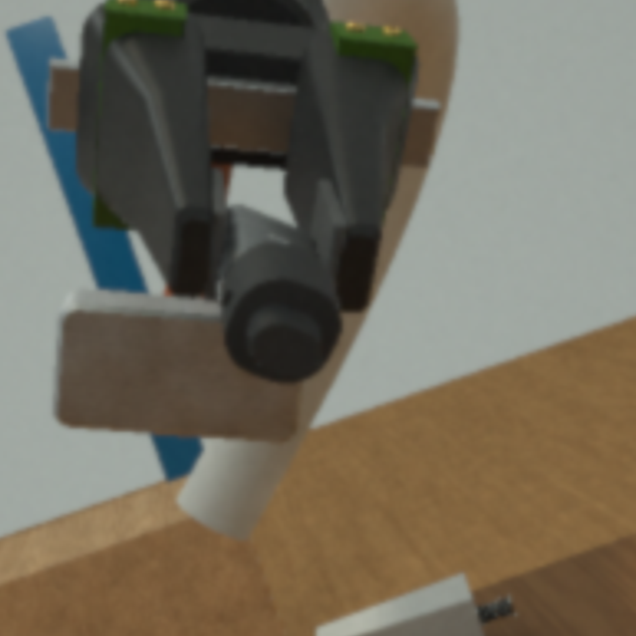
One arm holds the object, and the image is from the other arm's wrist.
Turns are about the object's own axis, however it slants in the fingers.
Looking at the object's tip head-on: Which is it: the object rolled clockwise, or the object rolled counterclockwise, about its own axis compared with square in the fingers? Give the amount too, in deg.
17° clockwise
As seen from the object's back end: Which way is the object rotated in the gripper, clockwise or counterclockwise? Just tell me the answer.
Counterclockwise
